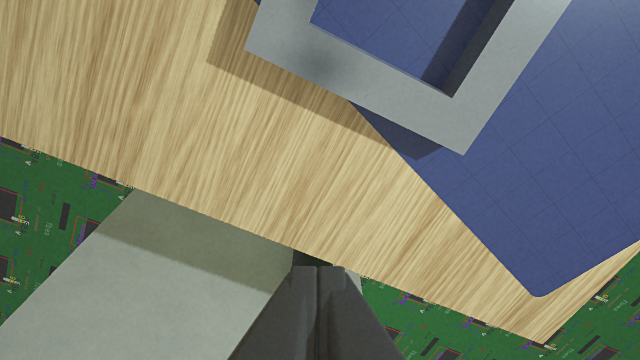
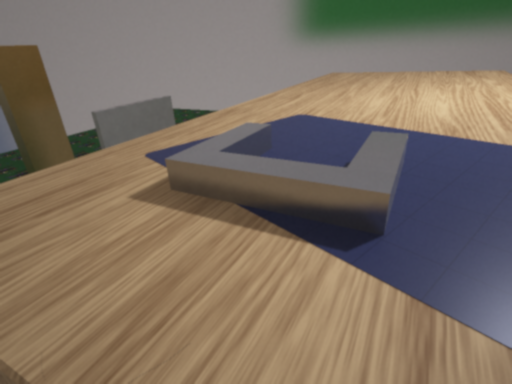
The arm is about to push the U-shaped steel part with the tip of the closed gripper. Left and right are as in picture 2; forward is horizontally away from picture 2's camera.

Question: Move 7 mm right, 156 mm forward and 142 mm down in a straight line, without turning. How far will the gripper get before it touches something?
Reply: All the way
